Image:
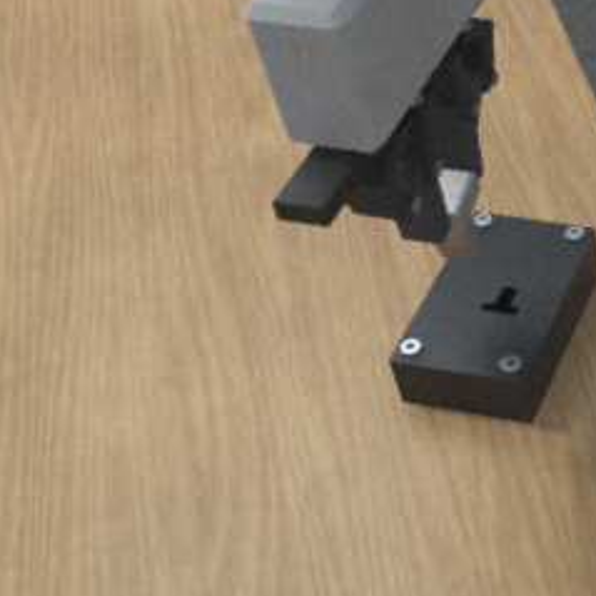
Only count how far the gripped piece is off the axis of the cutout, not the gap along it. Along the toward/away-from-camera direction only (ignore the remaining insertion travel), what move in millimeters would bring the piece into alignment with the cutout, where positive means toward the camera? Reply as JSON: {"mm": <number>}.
{"mm": 4}
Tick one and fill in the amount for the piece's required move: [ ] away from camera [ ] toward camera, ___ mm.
Toward camera, 4 mm
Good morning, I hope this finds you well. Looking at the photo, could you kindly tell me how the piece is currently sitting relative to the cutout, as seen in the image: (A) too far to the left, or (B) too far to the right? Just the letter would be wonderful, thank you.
A
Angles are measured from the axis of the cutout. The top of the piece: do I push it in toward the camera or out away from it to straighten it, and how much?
Out away from the camera, 13 degrees
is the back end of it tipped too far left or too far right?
left
